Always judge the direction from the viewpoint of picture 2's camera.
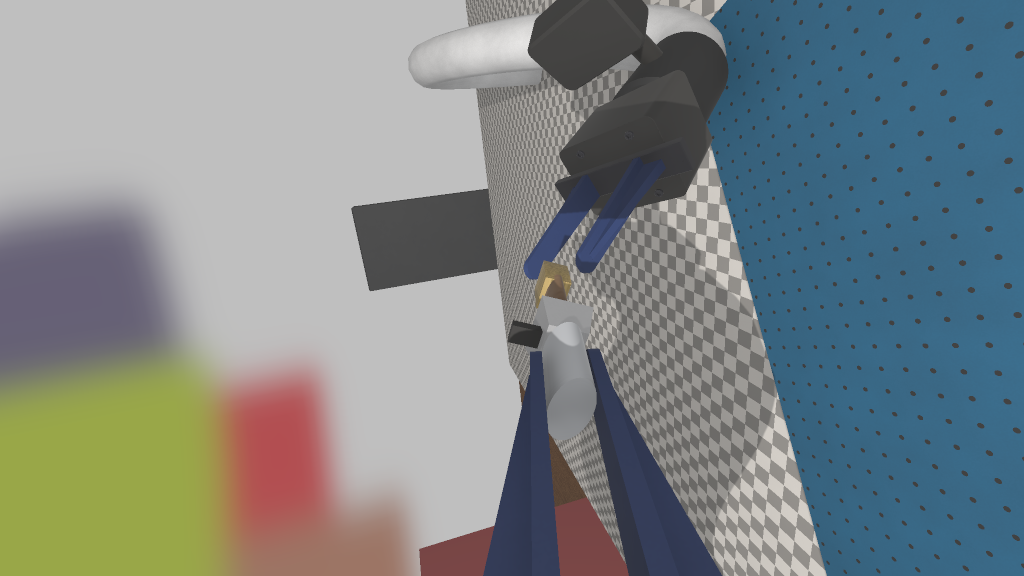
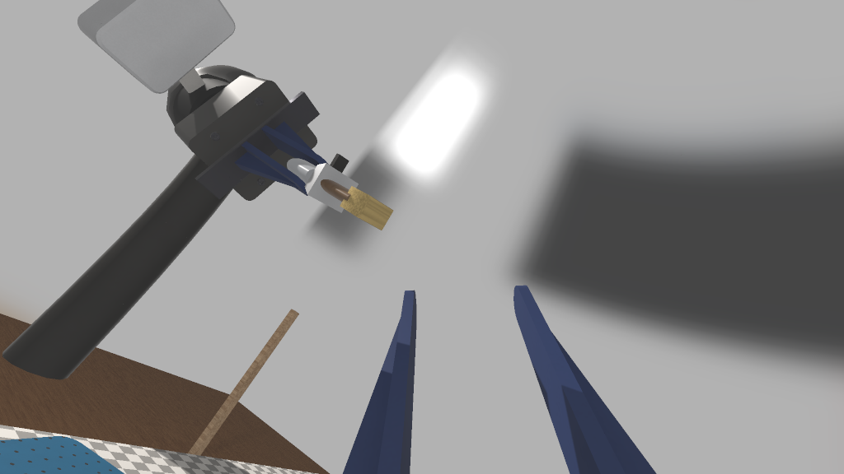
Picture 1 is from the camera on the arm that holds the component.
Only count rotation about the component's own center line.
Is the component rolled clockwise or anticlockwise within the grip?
anticlockwise

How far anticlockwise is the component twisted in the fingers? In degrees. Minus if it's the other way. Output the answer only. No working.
18
